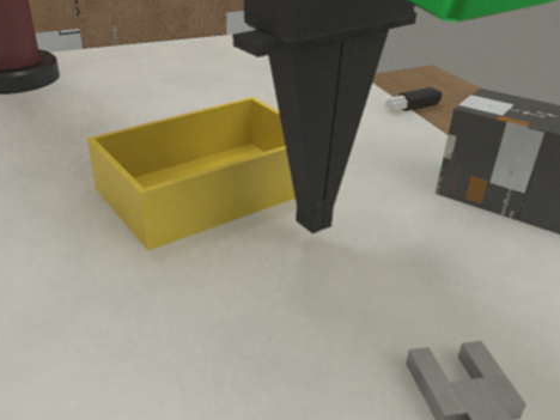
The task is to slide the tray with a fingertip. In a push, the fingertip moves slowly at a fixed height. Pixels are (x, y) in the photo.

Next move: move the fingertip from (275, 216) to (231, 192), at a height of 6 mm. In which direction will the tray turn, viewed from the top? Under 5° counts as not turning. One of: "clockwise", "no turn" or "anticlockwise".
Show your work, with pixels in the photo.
In the photo, it goes mostly left.
The center of mass is at (207, 171). Projected to the push's height, it's at (207, 182).
The push's line passes through the center of mass.
Pushing left, through the center of mass, slides it with almost no turn.
Answer: no turn
